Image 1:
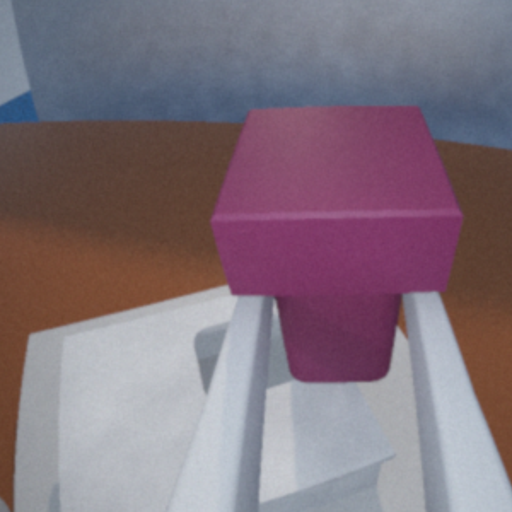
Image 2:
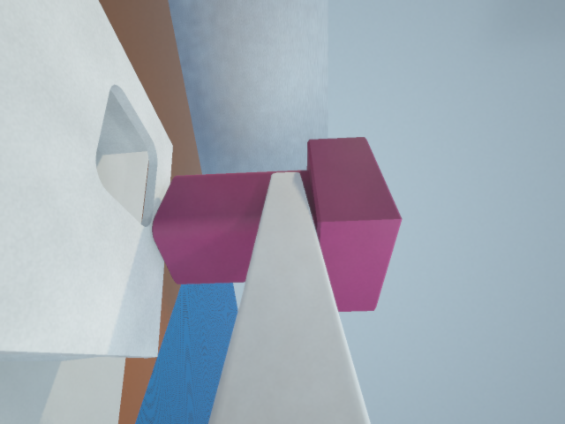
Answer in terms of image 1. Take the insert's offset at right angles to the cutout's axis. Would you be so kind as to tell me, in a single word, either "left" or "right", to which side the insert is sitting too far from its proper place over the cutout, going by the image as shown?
right

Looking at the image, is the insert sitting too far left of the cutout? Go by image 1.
No

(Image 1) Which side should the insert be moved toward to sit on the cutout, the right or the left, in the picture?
left

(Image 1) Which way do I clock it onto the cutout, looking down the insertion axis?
Counterclockwise

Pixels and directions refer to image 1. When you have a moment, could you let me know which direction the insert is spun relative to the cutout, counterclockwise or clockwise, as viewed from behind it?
Clockwise

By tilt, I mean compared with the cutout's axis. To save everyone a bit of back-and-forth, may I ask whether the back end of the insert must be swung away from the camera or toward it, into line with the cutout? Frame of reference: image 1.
Away

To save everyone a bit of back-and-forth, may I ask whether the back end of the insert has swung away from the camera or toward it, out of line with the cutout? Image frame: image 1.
Toward

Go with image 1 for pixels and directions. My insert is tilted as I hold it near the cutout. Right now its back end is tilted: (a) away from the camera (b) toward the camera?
b
